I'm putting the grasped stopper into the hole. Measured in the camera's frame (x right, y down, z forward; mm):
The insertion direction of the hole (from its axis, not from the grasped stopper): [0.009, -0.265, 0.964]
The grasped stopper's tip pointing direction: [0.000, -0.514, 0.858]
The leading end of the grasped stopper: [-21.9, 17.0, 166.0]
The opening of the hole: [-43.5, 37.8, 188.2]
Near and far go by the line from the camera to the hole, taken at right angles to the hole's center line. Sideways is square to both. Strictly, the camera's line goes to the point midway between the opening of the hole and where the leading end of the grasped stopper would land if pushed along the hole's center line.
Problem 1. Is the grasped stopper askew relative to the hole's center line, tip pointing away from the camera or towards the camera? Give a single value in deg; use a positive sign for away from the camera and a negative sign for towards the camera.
-14
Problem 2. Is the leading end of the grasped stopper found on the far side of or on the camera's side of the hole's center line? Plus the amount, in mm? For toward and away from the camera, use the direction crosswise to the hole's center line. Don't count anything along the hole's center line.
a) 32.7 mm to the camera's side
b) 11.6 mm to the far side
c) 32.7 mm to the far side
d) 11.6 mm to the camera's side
a
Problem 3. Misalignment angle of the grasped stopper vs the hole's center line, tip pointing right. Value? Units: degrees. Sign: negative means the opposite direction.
-7
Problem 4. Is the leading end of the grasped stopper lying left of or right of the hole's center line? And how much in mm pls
right, 8.7 mm
